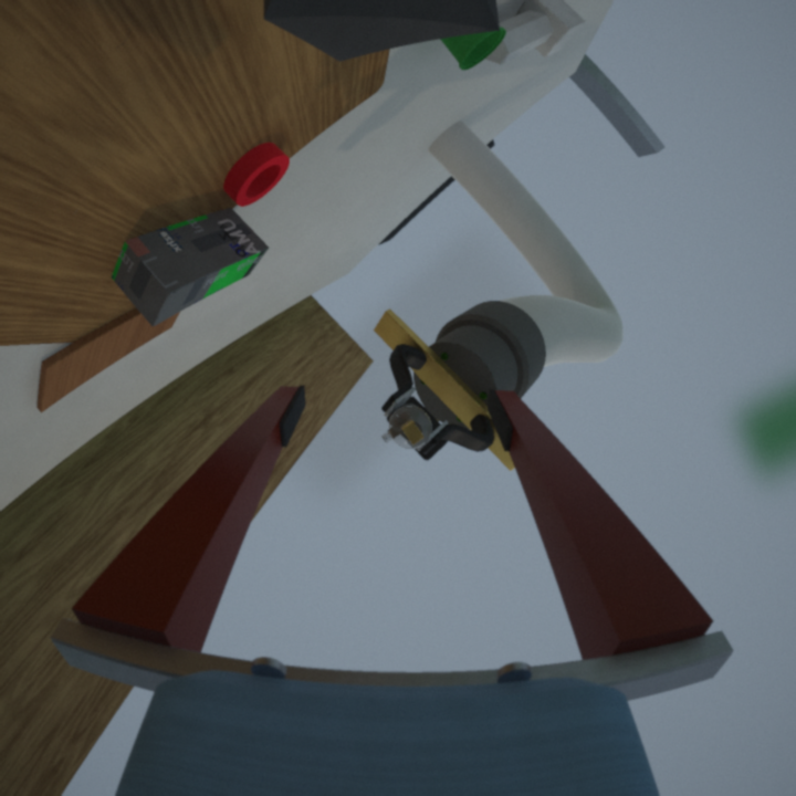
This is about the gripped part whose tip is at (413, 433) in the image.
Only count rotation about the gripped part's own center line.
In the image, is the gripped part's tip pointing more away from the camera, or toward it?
Toward
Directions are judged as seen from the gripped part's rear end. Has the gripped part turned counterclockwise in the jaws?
Yes
